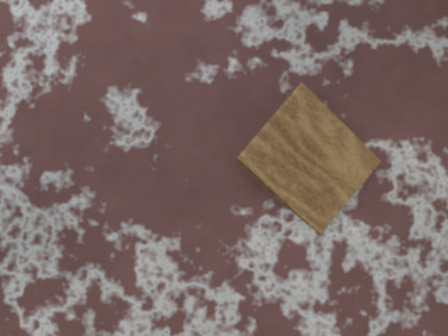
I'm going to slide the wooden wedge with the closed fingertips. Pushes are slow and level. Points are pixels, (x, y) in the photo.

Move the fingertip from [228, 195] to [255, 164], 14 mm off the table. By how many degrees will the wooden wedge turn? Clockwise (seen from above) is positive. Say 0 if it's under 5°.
10
